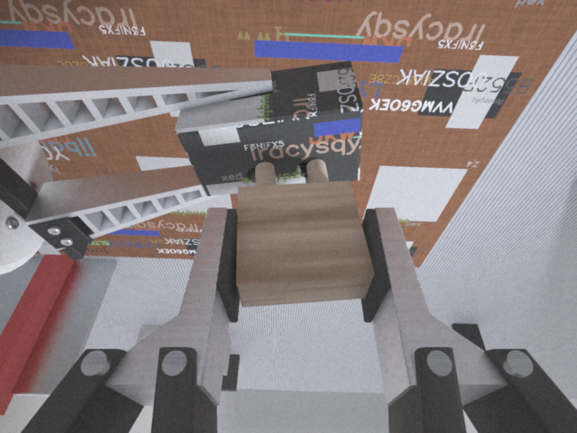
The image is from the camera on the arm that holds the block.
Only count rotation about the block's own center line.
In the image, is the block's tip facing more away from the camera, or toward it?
away
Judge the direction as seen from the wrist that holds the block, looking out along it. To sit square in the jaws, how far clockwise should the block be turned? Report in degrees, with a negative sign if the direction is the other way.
0
